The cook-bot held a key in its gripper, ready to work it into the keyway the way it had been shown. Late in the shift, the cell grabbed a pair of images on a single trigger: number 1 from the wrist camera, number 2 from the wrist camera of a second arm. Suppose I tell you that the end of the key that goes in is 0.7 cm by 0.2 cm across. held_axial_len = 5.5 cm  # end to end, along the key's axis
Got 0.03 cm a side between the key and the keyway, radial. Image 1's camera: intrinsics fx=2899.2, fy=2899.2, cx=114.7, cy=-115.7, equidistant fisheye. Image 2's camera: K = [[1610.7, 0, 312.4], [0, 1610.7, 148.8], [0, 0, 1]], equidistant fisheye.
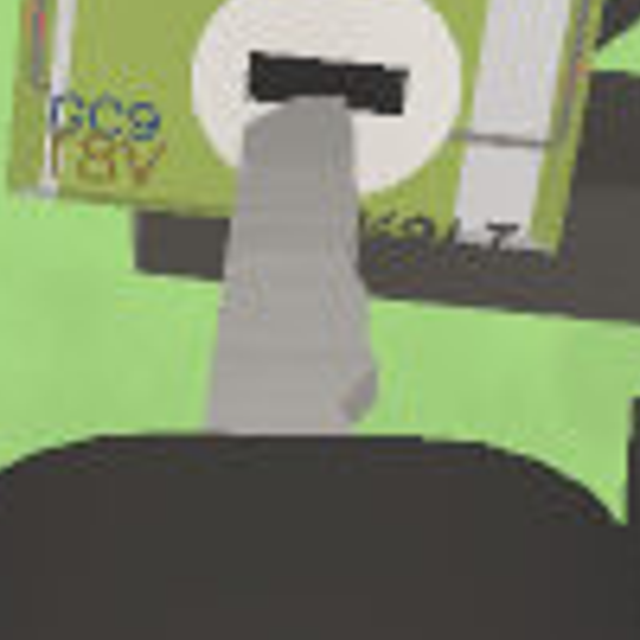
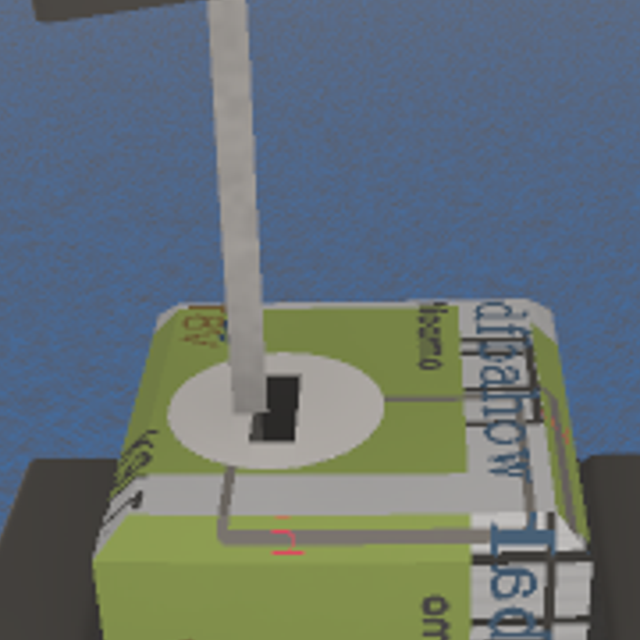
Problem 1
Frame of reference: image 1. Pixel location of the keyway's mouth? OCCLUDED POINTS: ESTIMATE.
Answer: (326, 83)
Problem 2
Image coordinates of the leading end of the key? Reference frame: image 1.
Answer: (321, 113)
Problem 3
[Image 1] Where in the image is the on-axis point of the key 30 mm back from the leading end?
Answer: (287, 485)
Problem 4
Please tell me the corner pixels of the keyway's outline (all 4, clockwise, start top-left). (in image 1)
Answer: (250, 50), (409, 67), (402, 116), (244, 99)
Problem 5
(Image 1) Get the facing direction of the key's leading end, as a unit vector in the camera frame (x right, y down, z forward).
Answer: [0.11, -0.41, 0.90]
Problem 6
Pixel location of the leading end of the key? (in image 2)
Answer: (249, 404)
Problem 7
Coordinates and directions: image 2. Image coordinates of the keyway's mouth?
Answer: (275, 408)
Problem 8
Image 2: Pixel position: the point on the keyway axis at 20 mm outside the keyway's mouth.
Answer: (257, 96)
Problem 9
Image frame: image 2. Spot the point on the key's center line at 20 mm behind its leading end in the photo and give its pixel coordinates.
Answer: (231, 88)
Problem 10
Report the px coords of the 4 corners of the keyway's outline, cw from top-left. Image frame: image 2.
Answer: (258, 375), (301, 374), (294, 443), (248, 443)
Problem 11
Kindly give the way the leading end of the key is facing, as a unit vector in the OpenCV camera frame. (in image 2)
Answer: [0.04, 0.93, 0.36]
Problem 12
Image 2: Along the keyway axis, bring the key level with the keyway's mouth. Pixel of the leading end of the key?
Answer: (250, 407)
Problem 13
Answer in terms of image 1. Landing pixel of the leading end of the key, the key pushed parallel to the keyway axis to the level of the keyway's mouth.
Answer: (321, 111)
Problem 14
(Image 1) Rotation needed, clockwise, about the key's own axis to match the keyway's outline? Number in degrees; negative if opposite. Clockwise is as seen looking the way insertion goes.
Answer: 8
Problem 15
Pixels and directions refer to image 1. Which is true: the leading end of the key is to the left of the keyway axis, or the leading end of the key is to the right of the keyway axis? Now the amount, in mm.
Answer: left, 0.2 mm
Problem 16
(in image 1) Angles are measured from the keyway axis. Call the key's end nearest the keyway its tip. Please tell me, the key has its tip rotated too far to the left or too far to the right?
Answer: Too far to the right.
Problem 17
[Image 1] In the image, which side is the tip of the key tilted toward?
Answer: Right
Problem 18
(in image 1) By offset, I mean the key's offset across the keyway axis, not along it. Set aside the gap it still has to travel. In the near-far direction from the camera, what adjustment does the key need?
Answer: Move it nearer the camera.
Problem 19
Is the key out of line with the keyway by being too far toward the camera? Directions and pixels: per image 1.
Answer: No
